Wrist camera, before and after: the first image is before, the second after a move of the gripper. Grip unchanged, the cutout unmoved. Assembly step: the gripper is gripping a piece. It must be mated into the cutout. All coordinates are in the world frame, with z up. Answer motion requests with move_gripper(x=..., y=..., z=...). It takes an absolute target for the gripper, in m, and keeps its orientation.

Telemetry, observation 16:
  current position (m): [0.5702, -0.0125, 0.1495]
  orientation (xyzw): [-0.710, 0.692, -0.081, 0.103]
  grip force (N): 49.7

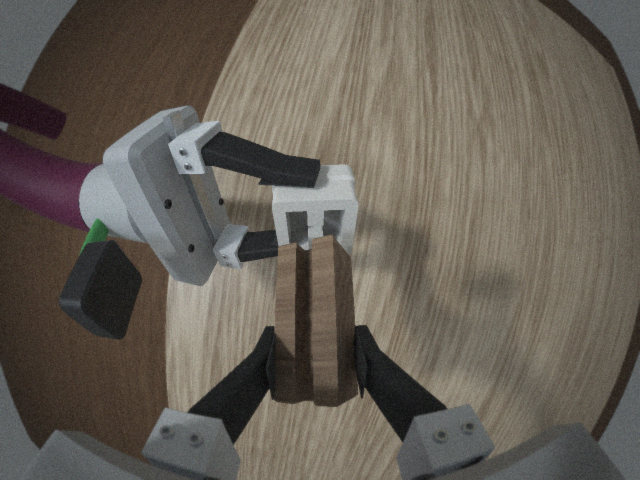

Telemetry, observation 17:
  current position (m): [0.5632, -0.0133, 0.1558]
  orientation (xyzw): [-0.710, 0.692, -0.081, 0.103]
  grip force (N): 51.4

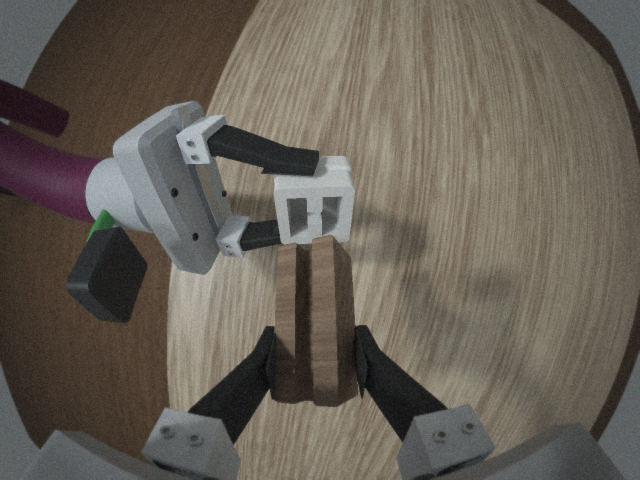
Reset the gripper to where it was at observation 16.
move_gripper(x=0.5702, y=-0.0125, z=0.1495)

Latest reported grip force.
51.4 N
